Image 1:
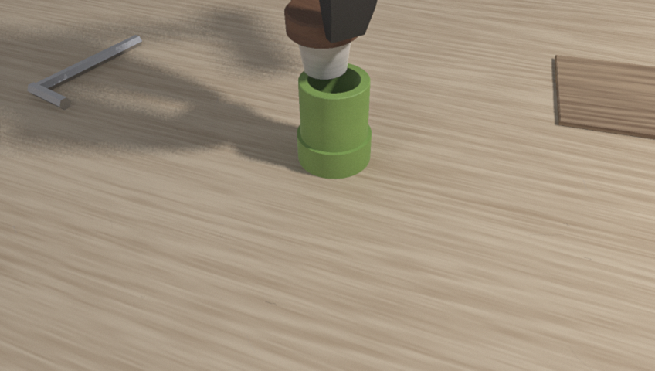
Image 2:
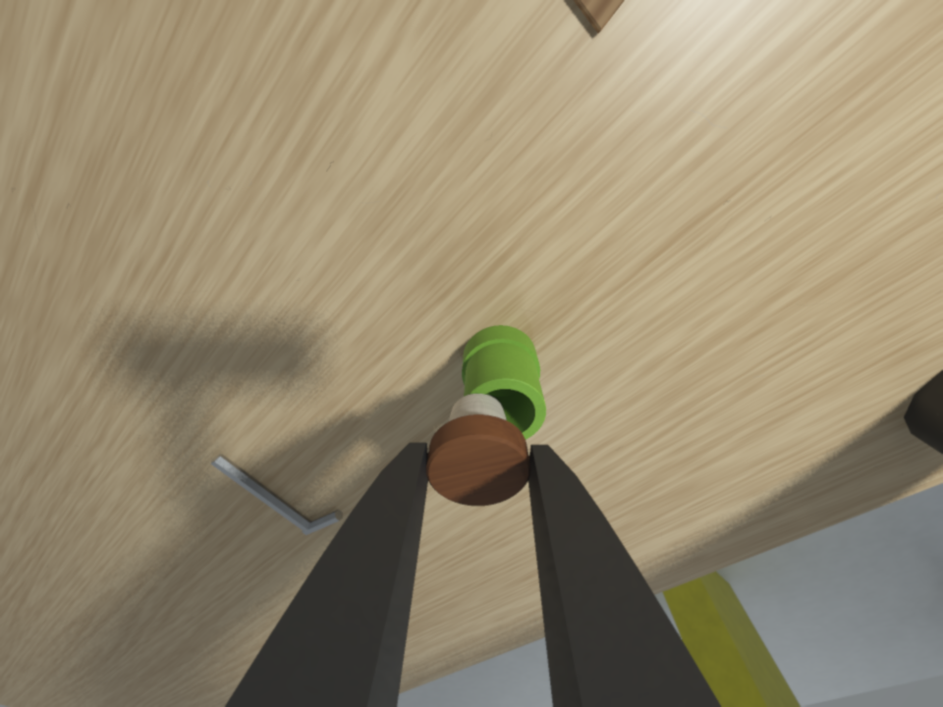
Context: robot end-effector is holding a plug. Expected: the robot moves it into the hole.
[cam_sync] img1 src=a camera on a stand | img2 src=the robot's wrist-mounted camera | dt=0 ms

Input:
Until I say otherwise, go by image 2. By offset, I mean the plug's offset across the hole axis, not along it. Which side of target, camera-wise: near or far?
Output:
Near.
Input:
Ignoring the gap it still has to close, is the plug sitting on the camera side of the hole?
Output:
Yes
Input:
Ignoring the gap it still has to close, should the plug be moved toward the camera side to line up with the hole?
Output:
No
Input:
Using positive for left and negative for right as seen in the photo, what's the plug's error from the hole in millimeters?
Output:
+11.3 mm
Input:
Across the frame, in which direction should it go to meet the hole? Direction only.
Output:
right
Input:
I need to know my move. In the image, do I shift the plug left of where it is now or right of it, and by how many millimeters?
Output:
Right of it, 11.3 mm
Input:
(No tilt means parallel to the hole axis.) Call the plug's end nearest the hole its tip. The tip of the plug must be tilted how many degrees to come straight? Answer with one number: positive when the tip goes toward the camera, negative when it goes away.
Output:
-2°
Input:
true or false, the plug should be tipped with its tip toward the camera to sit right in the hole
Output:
false
